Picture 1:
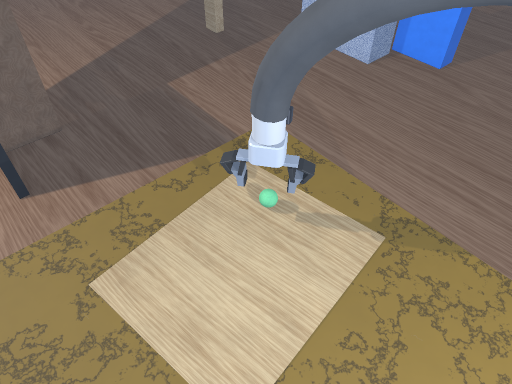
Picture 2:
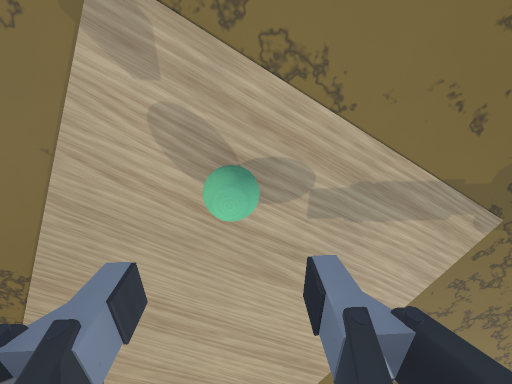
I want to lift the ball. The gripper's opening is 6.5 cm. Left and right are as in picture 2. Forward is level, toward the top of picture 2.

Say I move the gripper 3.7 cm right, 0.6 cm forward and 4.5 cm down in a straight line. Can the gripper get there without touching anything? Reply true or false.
false
